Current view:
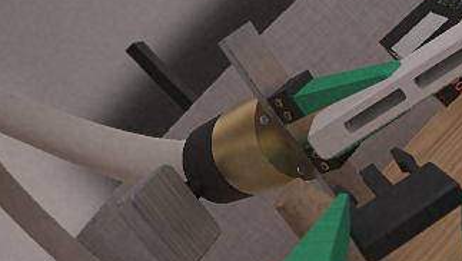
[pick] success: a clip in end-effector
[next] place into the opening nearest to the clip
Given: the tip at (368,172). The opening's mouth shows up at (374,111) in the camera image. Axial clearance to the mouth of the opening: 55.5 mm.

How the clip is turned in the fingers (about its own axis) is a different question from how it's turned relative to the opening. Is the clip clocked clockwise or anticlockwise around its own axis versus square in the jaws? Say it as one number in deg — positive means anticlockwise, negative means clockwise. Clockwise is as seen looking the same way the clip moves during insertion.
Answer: 26.7
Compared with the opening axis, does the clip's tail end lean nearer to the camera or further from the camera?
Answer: nearer
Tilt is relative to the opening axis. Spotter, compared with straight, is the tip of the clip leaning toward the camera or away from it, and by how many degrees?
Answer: Away from the camera, 3.7°
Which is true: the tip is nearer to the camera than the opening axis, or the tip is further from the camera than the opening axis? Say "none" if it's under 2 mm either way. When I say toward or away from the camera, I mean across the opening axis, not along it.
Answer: further
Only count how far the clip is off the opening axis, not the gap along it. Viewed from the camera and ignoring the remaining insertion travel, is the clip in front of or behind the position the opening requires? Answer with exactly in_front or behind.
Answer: behind
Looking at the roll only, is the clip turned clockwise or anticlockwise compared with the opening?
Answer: clockwise
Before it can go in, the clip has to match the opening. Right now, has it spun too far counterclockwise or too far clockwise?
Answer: clockwise
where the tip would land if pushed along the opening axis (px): (369,122)
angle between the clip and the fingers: 19.6 deg
